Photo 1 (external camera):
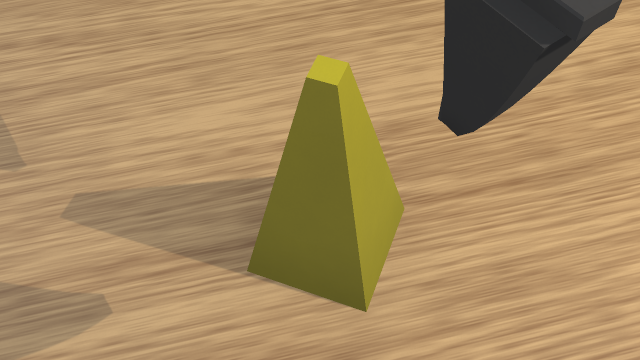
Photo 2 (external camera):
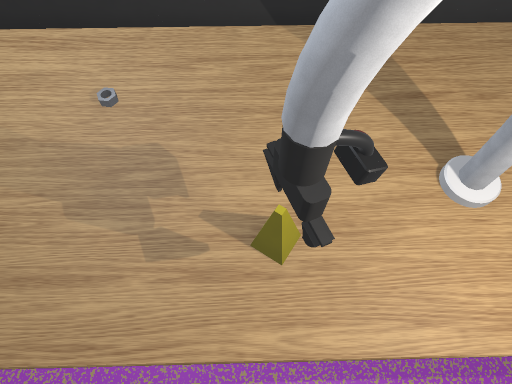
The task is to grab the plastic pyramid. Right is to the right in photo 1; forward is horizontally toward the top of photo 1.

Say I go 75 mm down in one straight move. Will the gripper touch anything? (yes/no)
yes
